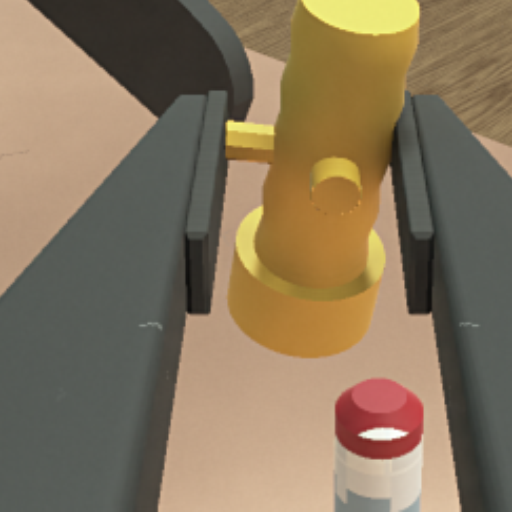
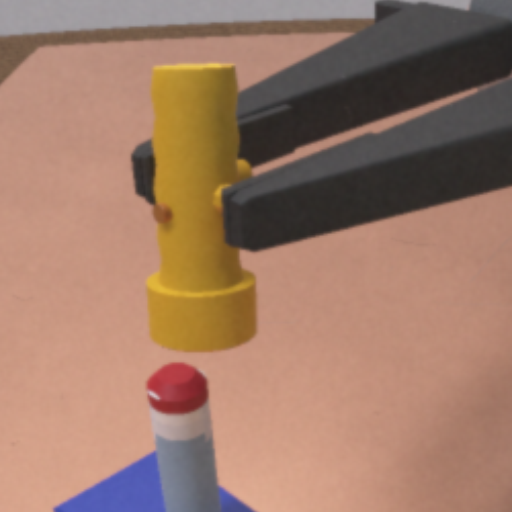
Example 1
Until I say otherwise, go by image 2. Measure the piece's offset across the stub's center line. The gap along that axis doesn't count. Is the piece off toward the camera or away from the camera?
toward the camera
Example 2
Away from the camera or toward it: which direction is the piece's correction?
Away from the camera.
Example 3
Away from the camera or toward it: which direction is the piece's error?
Toward the camera.
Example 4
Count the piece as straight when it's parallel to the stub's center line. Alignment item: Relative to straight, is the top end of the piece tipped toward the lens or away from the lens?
The top end is tipped 12° away from the lens.
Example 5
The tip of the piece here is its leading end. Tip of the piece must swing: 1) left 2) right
2
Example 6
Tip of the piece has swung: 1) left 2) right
1
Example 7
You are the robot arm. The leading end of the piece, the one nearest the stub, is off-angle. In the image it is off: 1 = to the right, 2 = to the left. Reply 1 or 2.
2
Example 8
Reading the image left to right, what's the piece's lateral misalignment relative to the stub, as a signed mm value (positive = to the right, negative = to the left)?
+5.1 mm
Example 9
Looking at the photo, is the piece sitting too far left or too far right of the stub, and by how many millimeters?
Too far right, 5.1 mm
